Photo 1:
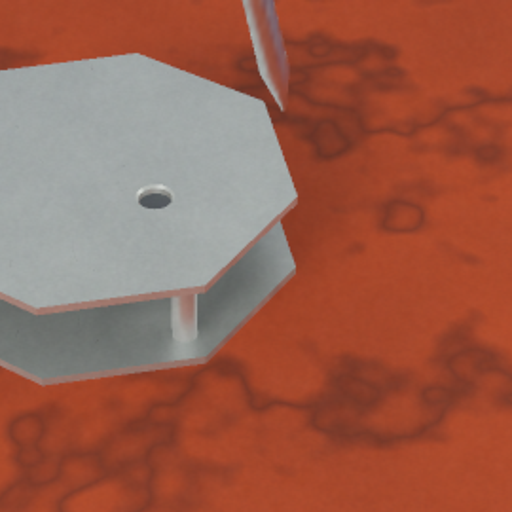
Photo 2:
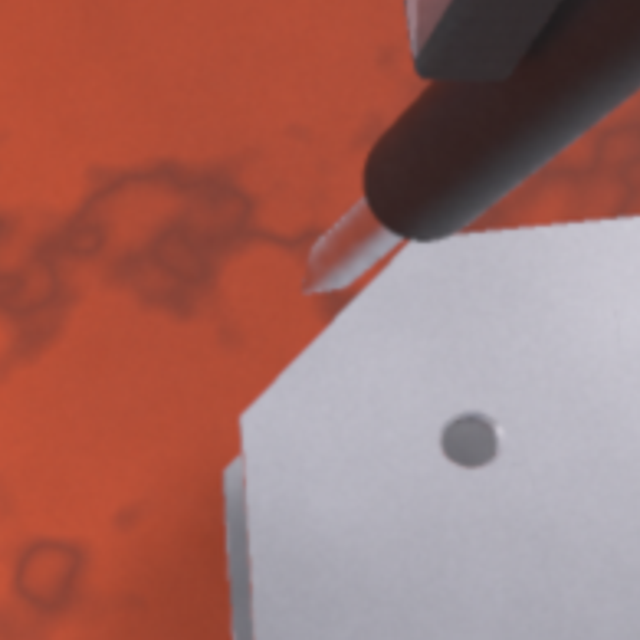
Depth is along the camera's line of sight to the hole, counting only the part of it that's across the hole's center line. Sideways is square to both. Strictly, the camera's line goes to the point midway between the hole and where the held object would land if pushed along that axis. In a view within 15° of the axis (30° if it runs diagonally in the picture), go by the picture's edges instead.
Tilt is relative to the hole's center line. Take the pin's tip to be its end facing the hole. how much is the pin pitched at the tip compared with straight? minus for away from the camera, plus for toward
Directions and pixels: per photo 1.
+9.6°
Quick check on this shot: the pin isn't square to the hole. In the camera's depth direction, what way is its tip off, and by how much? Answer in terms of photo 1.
Toward the camera, 9.6°
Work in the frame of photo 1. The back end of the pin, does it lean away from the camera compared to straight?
Yes
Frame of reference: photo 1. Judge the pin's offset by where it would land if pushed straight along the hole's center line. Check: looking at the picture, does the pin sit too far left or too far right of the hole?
Too far right
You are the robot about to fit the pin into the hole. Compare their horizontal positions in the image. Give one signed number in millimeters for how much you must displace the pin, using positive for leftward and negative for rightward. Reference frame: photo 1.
+24.9 mm
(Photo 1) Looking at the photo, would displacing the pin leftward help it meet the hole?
Yes
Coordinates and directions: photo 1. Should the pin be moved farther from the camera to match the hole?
Yes
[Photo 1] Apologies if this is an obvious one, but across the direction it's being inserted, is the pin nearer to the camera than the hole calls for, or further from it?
nearer
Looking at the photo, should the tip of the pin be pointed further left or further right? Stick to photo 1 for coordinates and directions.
It should be pointed further left.
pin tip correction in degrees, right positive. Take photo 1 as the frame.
-12.7
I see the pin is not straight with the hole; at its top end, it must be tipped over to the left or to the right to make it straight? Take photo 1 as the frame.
It must be tipped to the right.
